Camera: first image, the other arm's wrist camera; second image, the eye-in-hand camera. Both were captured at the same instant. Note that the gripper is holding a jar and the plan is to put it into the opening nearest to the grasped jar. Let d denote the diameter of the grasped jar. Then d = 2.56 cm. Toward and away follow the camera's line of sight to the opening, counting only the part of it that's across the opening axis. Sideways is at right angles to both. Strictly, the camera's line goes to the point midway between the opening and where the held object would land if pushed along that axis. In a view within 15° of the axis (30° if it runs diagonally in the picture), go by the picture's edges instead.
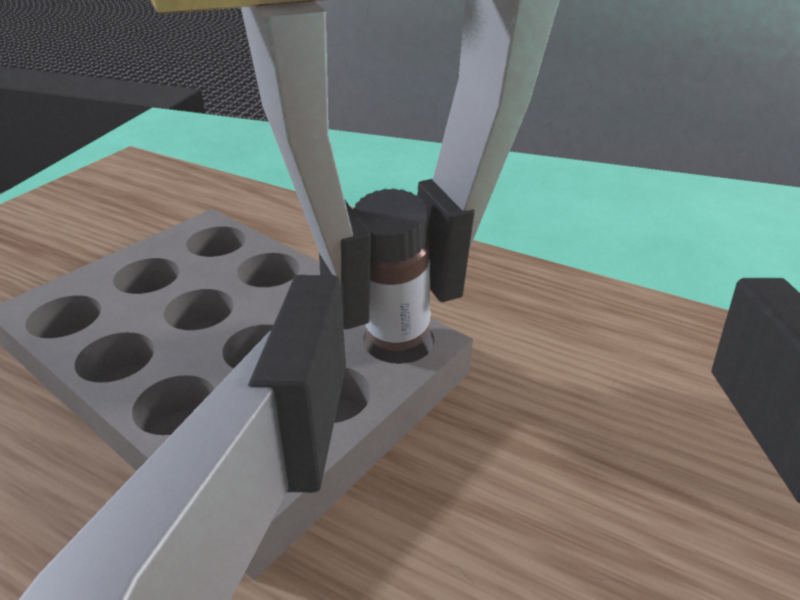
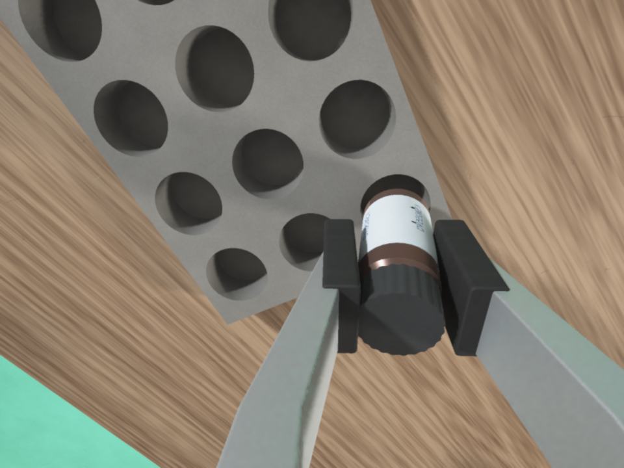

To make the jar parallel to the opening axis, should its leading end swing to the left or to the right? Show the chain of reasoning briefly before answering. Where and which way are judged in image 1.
Leading end at [398, 328]
50 mm back along its center line: [390, 233]
If it were straight, that would be at [399, 218]
The difference has a component of 8.5 px to the left
At about 2.91 px/mm, that's 8.5 / 2.91 = 2.9 mm
Its rear end leans asin(2.9 / 50) = 3° that way, so its leading end points to the right
=> left
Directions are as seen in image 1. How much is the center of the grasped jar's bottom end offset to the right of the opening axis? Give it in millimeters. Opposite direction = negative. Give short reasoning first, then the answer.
Leading end at [398, 328], opening at [398, 339]
Gap along the axis ≈ 6.4 mm
Pushed straight in, it lands at [397, 340]
Its miss has a component of 0.7 px to the left
Scale that way ≈ 2.47 px/mm
Offset = 0.7 / 2.47 = 0.3 mm
=> -0.3
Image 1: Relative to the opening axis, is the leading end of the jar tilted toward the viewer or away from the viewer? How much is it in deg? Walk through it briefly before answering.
If it were straight, the jar would be seen about 50° from end-on
It's seen about 40° from end-on
Its rear end leans 50 - 40 = 10° toward the viewer, so its leading end points away from the viewer
=> 10° away
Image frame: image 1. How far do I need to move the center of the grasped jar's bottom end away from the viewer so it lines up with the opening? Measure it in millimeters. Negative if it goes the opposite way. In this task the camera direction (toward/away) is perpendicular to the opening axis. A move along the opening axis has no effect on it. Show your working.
Image 1: leading end at [398, 328], opening at [398, 339]
Image 2: leading end at [395, 215], opening at [395, 207]
Let g be the gap along the axis, d the offset away from image 1's camera, and s the offset to the right in image 1
s ≈ -0.3 mm
In image 1 it looks 4.3 mm out along the axis: 0.76 g + 0.65 d = 4.3
In image 2 it looks 2.9 mm out along the axis: 0.4 g - 0.58 d + 0.7 s = 2.9
Solving: g = 6.4 mm, d = -0.9 mm
=> 0.9
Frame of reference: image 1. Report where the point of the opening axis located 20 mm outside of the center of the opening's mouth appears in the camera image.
[399, 299]
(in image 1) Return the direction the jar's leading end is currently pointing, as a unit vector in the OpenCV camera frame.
[0.05, 0.68, 0.73]
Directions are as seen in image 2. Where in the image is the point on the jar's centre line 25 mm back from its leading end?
[396, 251]
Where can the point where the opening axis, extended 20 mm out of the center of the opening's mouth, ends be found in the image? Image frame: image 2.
[403, 228]
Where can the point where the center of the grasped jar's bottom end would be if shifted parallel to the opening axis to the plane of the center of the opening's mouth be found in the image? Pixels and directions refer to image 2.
[393, 209]
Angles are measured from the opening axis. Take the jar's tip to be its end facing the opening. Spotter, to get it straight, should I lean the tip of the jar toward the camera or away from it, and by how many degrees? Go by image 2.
Away from the camera, 4°
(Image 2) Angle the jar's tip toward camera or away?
away
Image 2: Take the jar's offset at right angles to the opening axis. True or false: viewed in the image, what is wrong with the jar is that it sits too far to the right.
False
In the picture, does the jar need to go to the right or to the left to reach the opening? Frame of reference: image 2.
It needs to go to the right.
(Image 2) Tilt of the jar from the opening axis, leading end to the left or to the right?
right
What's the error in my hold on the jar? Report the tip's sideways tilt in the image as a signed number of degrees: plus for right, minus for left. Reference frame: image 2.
10°
